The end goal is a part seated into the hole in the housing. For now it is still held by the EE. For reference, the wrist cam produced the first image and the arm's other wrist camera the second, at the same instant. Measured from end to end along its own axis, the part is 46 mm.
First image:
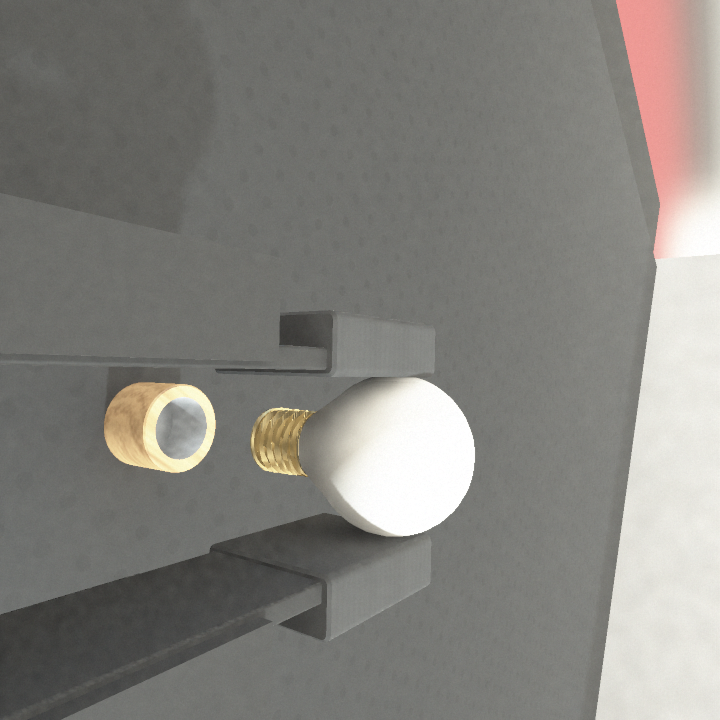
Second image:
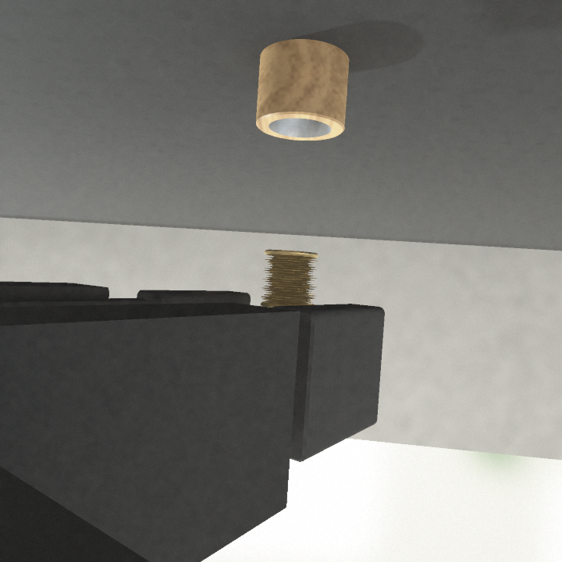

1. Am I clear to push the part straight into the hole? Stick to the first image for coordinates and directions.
Yes. It's lined up and straight, so slide it straight in.
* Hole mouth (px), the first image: (182, 428)
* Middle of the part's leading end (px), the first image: (271, 438)
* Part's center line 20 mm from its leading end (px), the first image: (344, 447)
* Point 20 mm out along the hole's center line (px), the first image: (238, 434)
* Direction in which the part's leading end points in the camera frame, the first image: [-0.81, -0.01, 0.58]
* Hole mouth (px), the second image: (299, 128)
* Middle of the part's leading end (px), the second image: (291, 251)
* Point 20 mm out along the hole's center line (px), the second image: (294, 209)
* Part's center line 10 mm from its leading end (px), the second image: (288, 291)
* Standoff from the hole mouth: 30.3 mm
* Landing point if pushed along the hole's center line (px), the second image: (299, 128)
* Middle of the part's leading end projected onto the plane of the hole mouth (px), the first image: (182, 428)
